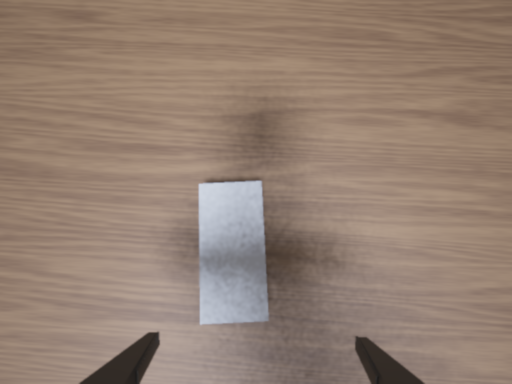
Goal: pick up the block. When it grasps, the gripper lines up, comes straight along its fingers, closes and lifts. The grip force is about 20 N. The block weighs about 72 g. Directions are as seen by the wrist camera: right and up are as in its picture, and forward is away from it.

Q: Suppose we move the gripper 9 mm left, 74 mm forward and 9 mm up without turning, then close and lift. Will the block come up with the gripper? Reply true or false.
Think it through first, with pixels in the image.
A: Open fingertips: (182, 266) and (300, 268)
Their height above the table: 25 mm
Way in: clear.
Between the pads: nothing. They close 2 mm short of it.
Answer: false
